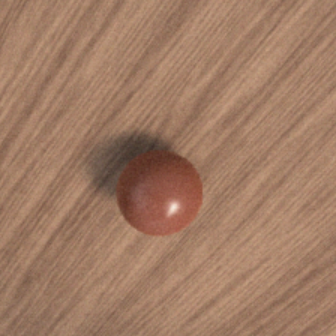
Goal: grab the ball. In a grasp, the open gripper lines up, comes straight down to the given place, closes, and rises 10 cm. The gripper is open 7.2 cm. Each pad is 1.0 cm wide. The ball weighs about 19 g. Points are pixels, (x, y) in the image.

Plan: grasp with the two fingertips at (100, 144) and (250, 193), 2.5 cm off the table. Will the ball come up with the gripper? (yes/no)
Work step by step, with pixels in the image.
Way in: clear.
The fingers overlap it by 0.8 cm from their tips.
They meet a corner or a slope.
That's too steep for friction to hold.
Answer: no
